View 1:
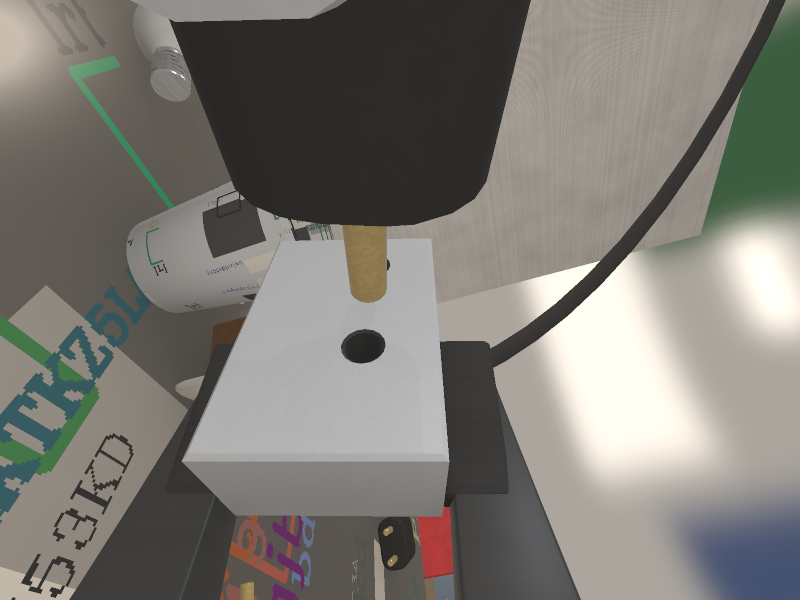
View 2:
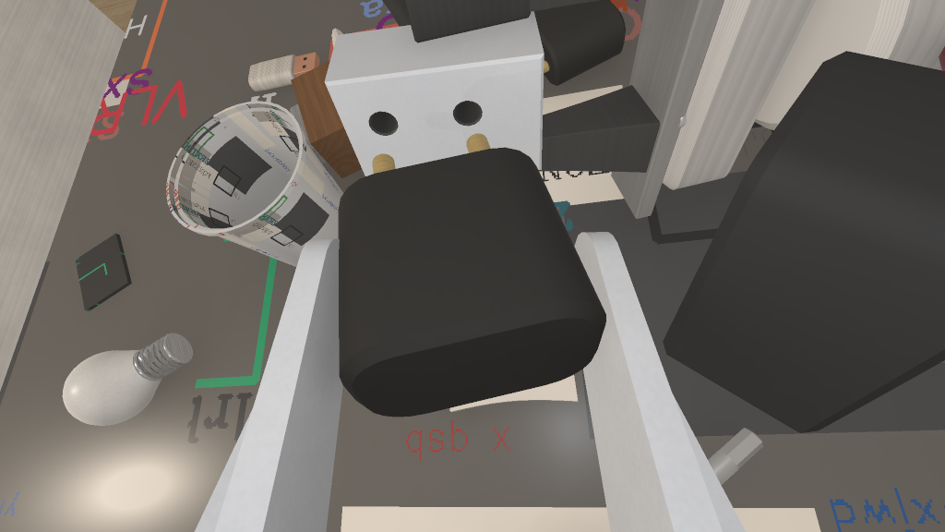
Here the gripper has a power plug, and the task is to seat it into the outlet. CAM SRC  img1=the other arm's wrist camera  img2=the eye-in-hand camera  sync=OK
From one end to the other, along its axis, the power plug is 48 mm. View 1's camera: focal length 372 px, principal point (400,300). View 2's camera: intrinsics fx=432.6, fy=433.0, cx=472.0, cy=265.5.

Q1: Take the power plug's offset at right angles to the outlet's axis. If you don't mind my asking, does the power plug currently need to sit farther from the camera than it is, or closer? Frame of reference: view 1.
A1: farther

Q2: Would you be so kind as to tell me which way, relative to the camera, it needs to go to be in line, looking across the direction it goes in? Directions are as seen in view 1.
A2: Away from the camera

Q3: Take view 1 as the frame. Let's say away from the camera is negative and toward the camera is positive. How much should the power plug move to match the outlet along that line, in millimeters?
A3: -2 mm

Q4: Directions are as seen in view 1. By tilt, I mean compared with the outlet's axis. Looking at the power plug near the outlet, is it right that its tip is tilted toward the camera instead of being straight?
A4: No

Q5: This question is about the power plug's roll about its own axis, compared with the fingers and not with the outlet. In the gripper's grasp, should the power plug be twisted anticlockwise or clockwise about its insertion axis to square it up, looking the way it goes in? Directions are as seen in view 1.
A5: Clockwise

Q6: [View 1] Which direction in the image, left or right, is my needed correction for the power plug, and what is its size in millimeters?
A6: Left, 2 mm

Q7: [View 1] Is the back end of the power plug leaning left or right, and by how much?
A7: Right, 2°
